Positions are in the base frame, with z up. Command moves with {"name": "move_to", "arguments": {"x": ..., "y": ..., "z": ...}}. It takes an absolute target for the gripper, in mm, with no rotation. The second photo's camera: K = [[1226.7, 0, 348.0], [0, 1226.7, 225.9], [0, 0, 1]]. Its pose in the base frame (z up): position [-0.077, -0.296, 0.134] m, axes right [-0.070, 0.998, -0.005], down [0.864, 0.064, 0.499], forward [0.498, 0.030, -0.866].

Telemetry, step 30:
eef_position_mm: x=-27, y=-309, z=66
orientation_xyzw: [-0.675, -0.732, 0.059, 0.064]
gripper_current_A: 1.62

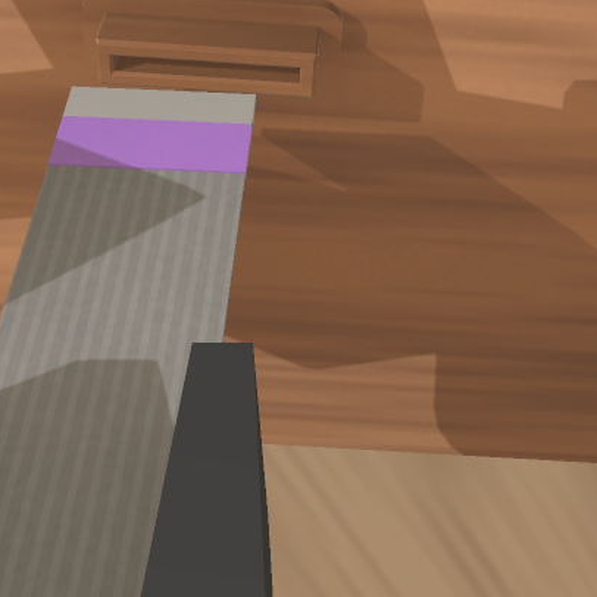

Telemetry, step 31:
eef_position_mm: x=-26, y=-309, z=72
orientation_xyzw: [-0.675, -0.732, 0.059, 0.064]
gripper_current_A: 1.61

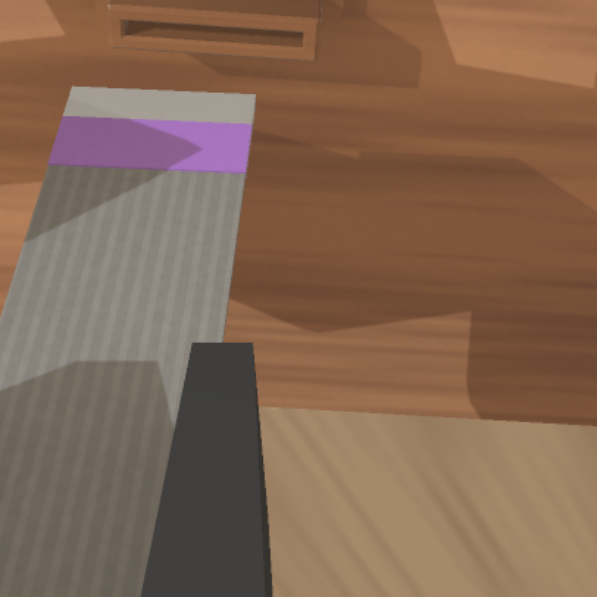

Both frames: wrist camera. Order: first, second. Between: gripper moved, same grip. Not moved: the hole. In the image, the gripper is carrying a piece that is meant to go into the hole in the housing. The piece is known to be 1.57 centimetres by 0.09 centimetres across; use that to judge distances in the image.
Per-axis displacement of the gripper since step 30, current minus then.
x=1, y=0, z=6
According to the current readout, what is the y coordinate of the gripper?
-309
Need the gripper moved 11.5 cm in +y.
{"name": "move_to", "arguments": {"x": -26, "y": -194, "z": 72}}
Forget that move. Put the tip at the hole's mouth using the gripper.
{"name": "move_to", "arguments": {"x": -28, "y": -306, "z": 63}}
